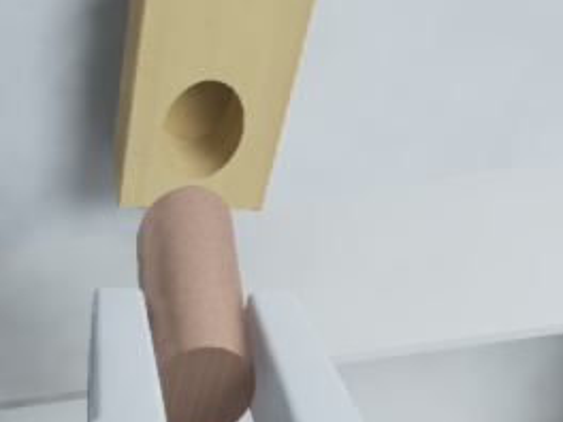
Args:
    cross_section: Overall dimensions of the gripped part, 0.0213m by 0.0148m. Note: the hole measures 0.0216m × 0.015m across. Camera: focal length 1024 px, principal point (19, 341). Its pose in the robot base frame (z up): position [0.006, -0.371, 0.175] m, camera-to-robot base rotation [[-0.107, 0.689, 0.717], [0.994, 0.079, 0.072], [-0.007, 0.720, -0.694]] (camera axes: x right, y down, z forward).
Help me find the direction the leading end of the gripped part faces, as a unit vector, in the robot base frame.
[-0.07, 0.02, -1.00]
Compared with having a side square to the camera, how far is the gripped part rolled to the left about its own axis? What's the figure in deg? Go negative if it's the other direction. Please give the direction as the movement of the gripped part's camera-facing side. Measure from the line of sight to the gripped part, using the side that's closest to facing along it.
-12
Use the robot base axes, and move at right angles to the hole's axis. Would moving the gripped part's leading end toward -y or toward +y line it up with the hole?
+y
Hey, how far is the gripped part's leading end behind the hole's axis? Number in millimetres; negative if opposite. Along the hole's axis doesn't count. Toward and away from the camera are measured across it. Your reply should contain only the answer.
-5.8
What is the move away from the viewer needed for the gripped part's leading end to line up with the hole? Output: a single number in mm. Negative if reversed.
5.8
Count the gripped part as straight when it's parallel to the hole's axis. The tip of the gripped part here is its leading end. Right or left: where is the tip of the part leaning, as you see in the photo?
right
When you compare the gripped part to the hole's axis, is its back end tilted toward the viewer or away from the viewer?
away
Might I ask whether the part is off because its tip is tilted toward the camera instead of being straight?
Yes
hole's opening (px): (202, 131)
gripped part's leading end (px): (183, 237)
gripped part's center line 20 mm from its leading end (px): (193, 334)
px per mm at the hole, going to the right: 5.6
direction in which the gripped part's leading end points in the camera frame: [0.04, -0.76, 0.64]
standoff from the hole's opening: 34.5 mm
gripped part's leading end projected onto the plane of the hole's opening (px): (163, 112)
